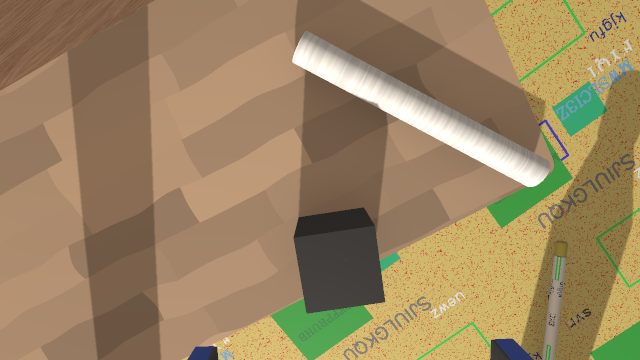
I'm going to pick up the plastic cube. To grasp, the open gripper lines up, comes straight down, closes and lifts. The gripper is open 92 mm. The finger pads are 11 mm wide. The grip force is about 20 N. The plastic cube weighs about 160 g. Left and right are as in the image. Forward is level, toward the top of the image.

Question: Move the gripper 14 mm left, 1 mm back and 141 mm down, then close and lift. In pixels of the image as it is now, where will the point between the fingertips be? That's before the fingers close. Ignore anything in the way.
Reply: (316, 233)

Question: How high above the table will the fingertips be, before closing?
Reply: 29 mm

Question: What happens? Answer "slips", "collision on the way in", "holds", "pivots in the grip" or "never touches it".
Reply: holds
